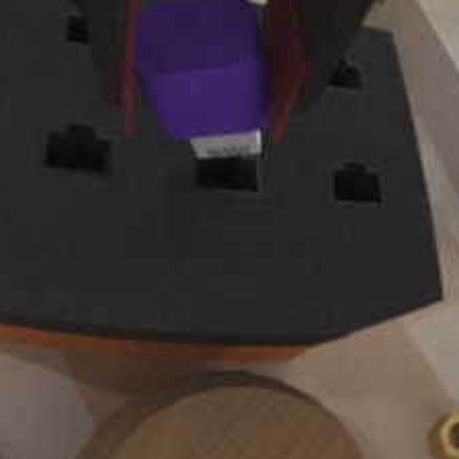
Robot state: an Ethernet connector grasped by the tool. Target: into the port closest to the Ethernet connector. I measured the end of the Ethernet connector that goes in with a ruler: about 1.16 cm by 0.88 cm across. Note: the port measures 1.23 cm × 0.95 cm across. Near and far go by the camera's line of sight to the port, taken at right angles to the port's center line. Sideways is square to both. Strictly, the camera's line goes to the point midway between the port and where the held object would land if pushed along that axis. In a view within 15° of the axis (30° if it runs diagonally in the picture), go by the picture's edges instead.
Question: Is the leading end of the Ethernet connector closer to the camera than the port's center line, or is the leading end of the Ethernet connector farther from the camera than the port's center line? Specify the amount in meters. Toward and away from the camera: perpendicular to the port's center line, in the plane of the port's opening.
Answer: farther, 0.001 m
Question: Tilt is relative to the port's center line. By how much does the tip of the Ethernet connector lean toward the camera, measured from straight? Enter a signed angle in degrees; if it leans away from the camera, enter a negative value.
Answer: -18.2°
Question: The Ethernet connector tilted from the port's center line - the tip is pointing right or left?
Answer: right
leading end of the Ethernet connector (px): (229, 140)
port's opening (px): (228, 173)
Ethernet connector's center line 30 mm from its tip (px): (197, 48)
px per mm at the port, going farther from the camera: 4.3
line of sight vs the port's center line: 31.3°
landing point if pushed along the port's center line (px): (216, 157)
